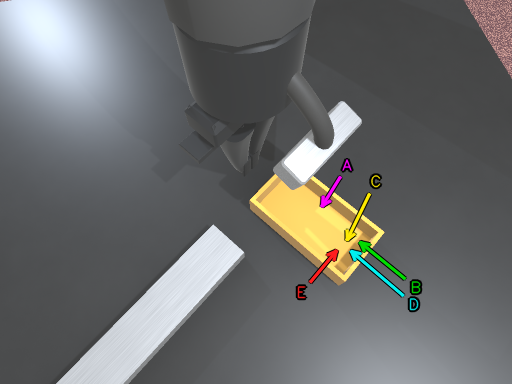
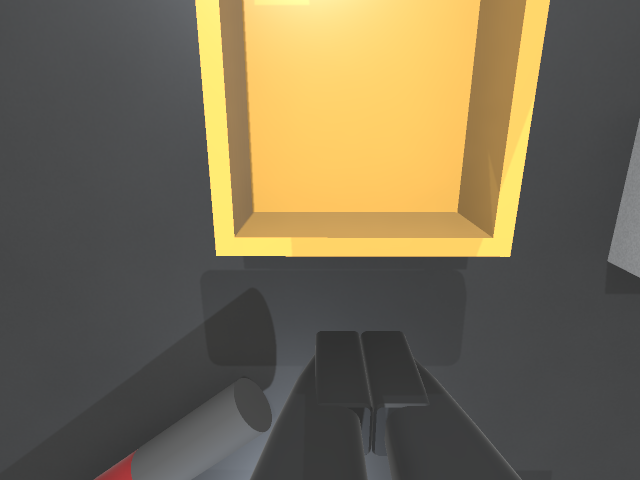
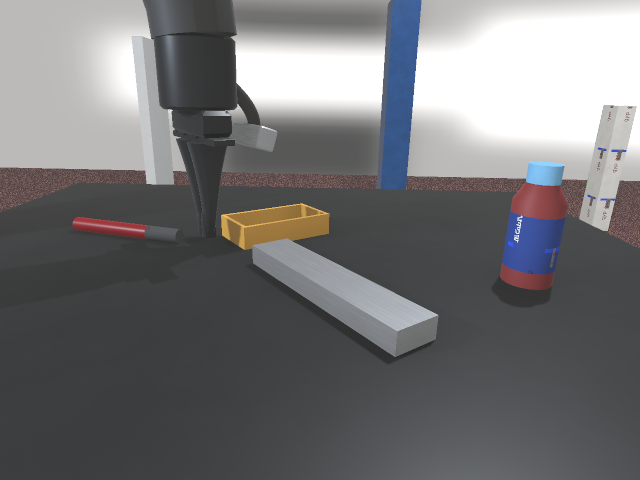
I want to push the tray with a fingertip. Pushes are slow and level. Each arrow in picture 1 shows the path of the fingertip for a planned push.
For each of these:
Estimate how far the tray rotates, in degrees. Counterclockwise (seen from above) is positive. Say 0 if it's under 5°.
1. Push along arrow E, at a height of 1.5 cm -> 25
